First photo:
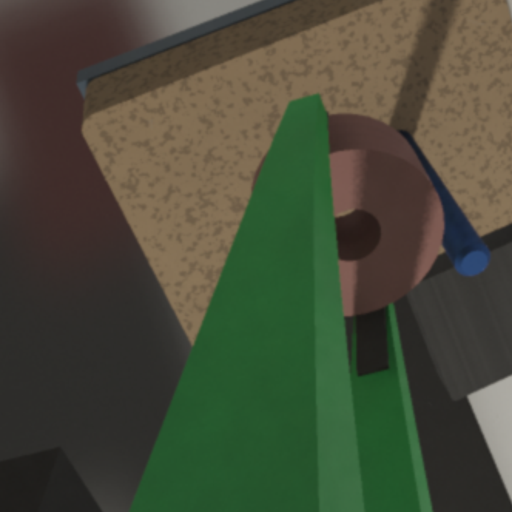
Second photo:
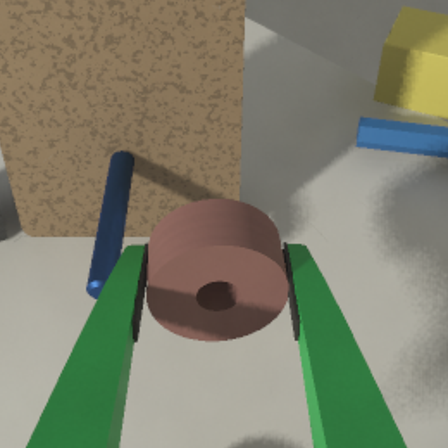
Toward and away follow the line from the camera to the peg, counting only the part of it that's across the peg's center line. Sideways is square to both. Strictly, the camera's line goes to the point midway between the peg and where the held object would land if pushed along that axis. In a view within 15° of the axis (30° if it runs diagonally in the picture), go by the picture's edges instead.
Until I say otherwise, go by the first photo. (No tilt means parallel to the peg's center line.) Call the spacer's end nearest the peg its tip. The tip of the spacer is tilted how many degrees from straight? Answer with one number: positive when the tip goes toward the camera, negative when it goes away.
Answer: -3°

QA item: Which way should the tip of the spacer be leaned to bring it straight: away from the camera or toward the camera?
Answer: The tip should be leaned 3° toward the camera.

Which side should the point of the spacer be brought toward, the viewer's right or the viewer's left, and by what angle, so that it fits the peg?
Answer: The viewer's left, 2°

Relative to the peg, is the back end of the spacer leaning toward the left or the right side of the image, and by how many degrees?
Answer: Toward the left side, 2 degrees

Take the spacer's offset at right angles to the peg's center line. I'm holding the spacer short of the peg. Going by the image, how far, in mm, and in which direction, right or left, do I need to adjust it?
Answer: 17.3 mm, right

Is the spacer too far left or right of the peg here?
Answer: left

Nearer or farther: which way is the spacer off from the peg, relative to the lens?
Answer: Nearer

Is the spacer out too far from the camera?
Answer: No

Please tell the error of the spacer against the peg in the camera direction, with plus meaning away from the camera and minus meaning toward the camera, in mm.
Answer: -34.2 mm
